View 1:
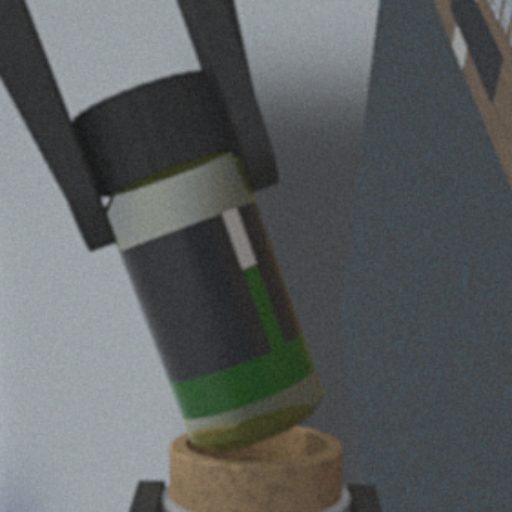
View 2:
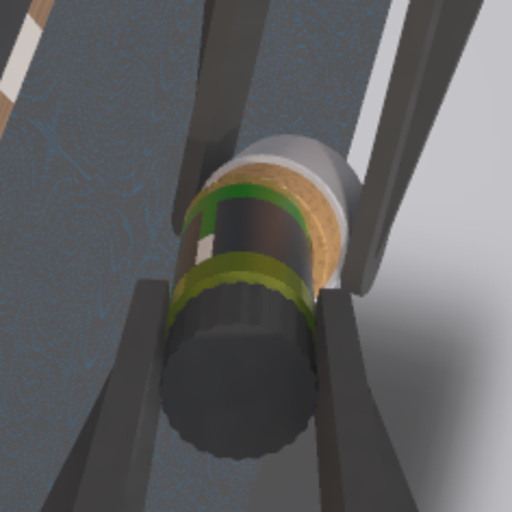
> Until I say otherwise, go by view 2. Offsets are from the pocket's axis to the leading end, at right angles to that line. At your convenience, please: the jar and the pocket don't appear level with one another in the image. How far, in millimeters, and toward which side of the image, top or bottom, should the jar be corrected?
Toward the bottom, 5.8 mm
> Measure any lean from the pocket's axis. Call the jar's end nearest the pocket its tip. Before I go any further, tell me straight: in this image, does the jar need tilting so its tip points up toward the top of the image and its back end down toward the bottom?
No
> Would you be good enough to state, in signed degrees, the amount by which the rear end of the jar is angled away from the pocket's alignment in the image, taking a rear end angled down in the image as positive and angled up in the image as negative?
+3.0°
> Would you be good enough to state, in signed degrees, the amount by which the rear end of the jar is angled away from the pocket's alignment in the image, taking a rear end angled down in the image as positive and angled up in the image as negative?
+3.0°
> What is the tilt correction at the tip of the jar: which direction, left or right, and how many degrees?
Right, 20.0°
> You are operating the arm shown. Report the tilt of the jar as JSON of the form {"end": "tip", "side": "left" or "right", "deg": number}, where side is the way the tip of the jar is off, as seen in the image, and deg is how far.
{"end": "tip", "side": "left", "deg": 20.0}
